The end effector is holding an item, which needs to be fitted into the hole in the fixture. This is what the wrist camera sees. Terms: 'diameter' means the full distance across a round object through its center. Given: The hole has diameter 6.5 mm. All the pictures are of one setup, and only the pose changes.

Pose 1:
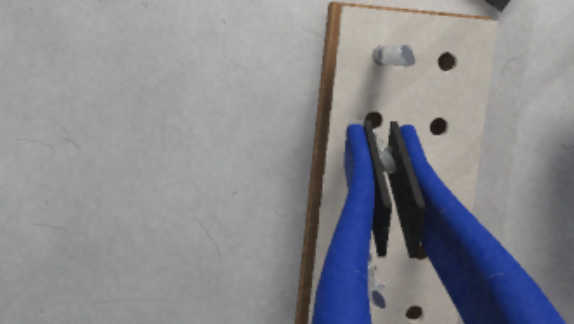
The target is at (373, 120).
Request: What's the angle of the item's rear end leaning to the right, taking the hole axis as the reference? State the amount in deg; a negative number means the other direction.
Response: +1
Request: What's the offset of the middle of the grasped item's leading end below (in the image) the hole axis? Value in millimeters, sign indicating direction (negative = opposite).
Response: +0.9

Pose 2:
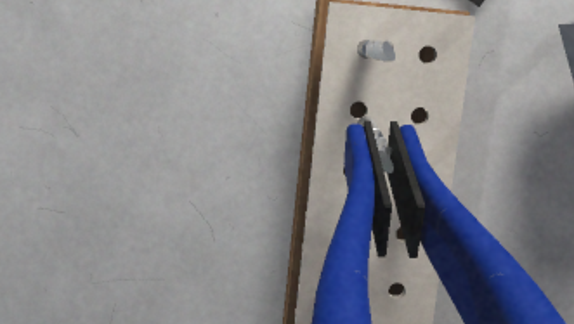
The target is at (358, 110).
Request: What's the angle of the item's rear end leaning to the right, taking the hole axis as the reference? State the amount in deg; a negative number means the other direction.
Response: -4
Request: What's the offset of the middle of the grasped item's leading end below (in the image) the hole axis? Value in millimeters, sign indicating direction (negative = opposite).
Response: +2.8

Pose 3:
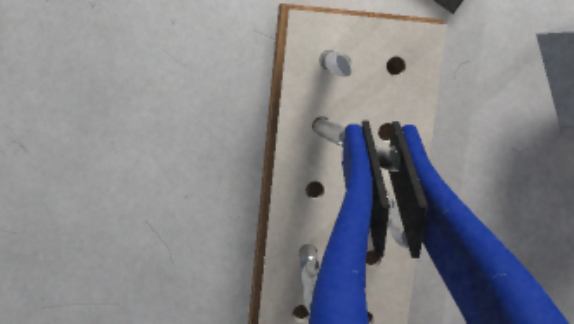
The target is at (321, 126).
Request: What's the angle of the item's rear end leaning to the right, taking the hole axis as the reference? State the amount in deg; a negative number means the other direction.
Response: +12
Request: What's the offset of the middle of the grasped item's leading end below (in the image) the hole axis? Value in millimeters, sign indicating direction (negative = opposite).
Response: -0.1

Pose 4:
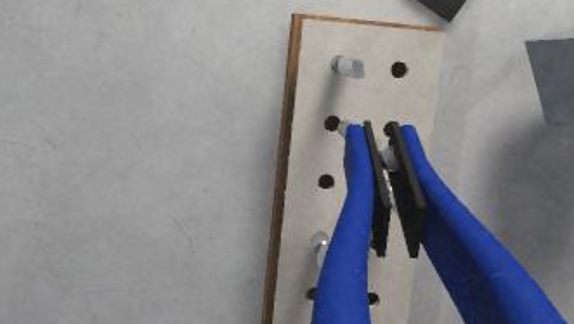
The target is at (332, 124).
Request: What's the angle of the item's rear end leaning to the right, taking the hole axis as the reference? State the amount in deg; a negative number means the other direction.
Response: +2
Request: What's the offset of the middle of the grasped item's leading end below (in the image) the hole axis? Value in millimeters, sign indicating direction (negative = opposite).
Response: -1.5

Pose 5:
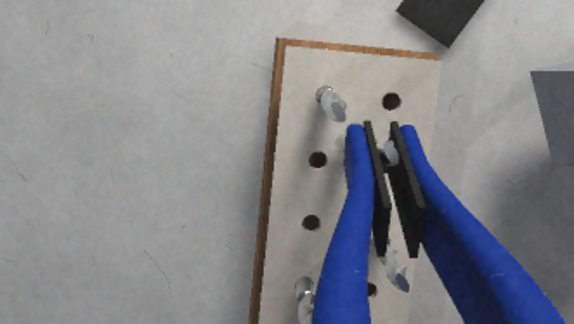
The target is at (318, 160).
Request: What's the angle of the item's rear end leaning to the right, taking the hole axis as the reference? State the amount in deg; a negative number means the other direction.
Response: +4
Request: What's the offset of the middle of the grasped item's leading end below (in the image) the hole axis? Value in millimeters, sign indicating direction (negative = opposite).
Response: -6.5

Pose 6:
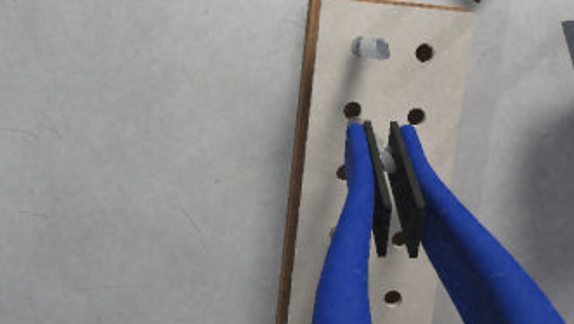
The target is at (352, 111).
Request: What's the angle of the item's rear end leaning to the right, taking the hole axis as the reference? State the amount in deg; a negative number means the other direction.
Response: 0
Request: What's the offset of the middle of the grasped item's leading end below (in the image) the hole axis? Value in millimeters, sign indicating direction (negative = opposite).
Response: +3.6

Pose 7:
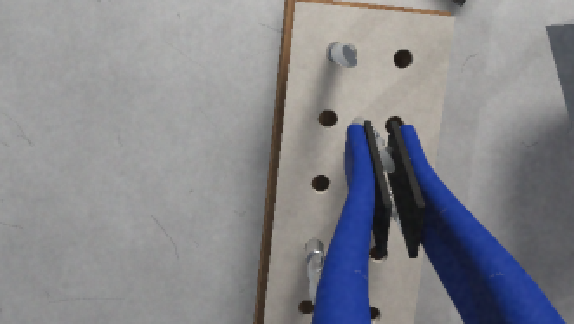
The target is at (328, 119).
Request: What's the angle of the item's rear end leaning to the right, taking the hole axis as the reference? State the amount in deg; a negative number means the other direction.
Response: -1
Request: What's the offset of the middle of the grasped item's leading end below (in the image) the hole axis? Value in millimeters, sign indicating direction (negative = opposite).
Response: +2.1

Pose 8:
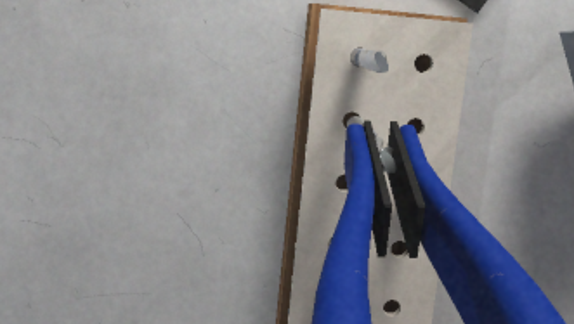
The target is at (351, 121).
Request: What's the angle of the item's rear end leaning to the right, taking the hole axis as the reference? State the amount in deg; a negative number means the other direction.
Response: 0
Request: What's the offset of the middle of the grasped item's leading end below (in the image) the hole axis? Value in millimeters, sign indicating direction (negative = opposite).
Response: 0.0
